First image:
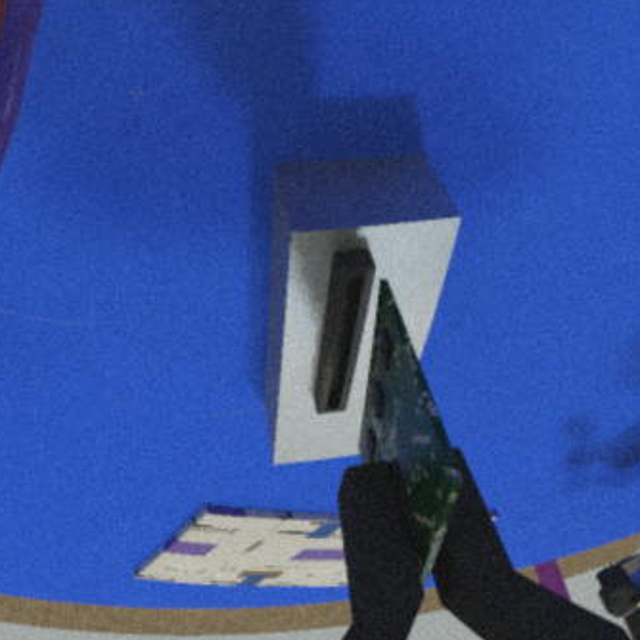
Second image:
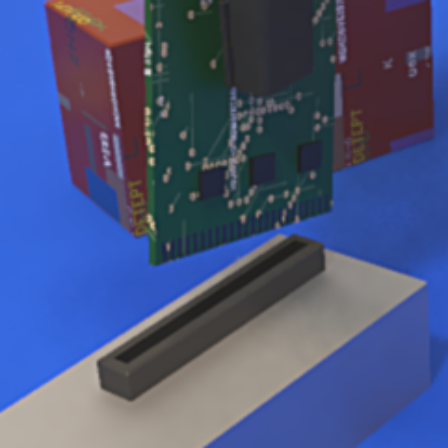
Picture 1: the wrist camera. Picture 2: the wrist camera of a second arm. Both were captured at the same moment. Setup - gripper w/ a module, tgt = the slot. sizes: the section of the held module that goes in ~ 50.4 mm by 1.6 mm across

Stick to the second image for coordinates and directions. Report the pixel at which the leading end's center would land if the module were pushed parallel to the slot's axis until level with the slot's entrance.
(250, 289)
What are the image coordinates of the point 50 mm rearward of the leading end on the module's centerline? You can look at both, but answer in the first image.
(423, 559)
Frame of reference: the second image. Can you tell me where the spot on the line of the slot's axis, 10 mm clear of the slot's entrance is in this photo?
(210, 252)
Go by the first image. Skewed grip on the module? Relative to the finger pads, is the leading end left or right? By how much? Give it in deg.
Right, 4°
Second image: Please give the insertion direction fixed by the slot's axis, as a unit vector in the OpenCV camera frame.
[0.09, 0.84, 0.54]
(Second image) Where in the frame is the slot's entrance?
(215, 298)
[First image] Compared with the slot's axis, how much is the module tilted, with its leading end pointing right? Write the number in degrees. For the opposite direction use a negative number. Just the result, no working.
1
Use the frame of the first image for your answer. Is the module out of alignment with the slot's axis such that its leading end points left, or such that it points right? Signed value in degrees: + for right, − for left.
1
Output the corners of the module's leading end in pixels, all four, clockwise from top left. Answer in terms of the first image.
(379, 281), (386, 280), (364, 444), (358, 444)
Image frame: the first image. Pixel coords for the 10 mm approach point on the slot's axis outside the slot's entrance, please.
(352, 385)
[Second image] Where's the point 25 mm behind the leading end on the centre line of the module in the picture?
(246, 104)
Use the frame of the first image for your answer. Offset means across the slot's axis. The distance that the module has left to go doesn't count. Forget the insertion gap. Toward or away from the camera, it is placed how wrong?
Too much toward the camera
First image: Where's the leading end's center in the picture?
(371, 371)
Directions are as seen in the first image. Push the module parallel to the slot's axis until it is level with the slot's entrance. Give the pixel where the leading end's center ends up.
(360, 333)
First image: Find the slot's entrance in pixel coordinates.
(343, 351)
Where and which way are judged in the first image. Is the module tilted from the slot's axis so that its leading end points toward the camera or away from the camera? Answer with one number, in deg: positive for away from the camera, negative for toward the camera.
13
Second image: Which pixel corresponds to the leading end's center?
(245, 237)
